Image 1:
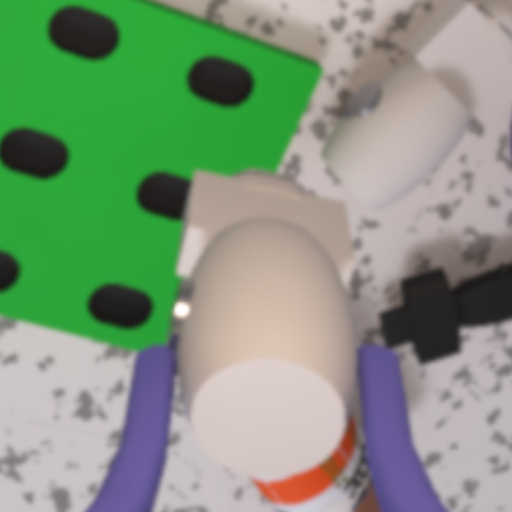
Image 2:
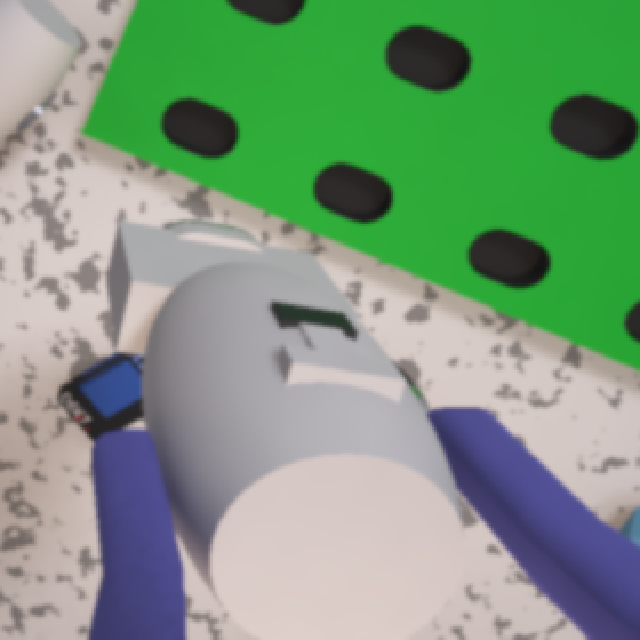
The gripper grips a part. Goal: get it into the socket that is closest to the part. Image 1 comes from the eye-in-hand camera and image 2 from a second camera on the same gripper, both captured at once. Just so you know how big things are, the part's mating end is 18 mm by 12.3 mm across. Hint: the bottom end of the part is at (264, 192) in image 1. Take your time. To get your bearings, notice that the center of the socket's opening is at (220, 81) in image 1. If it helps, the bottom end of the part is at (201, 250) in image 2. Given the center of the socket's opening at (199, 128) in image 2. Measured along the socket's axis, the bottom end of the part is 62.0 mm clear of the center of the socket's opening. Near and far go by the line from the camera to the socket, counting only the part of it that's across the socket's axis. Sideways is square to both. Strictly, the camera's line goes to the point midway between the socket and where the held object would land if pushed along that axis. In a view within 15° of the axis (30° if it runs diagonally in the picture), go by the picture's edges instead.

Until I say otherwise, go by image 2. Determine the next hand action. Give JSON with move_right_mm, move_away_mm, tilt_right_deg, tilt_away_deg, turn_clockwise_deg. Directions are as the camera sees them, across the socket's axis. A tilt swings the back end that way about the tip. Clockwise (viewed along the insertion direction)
{"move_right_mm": -0.7, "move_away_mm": 0.4, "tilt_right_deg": -11, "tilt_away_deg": 3, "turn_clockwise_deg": 11}
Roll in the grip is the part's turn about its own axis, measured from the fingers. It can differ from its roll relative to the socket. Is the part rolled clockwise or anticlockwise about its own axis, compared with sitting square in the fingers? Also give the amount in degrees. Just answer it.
Clockwise, 14°
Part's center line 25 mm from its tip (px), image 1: (265, 264)
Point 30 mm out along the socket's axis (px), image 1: (240, 127)
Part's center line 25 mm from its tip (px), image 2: (237, 331)
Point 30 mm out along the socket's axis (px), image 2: (198, 177)
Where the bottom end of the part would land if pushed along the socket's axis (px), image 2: (202, 127)
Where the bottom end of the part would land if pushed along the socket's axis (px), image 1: (218, 83)
